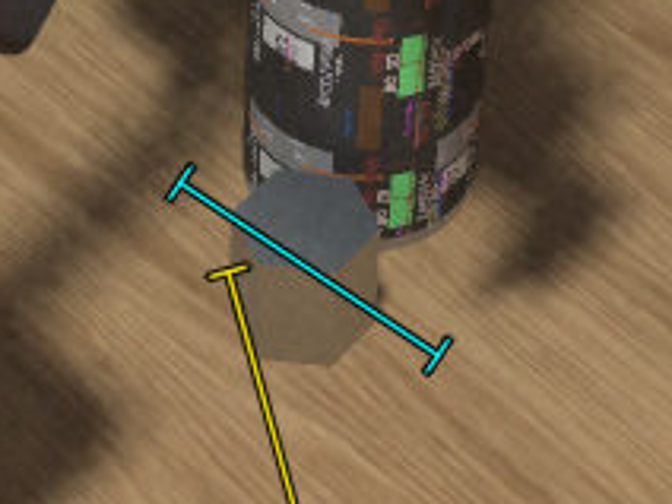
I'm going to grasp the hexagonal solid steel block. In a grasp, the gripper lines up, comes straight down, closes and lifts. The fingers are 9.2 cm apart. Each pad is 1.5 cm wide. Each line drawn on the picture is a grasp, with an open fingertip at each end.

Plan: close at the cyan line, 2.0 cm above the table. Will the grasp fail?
No.
